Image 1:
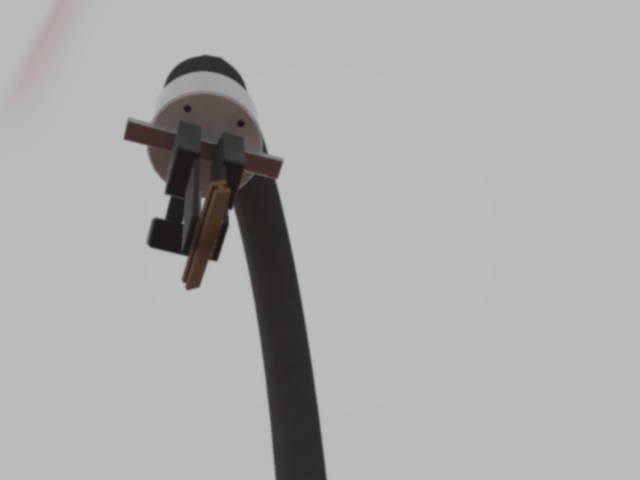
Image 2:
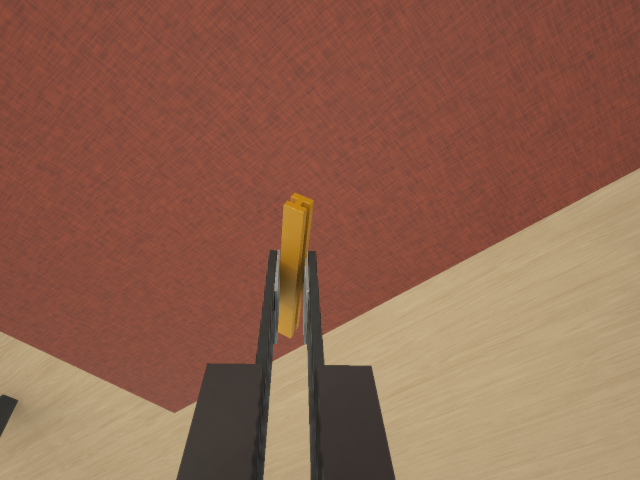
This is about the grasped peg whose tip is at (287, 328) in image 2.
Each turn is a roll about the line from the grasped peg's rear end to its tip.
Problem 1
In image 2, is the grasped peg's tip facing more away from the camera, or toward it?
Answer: away
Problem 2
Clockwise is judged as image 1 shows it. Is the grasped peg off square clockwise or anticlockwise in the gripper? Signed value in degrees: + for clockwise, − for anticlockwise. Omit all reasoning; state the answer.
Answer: -28
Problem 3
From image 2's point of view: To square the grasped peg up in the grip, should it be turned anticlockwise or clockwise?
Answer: anticlockwise
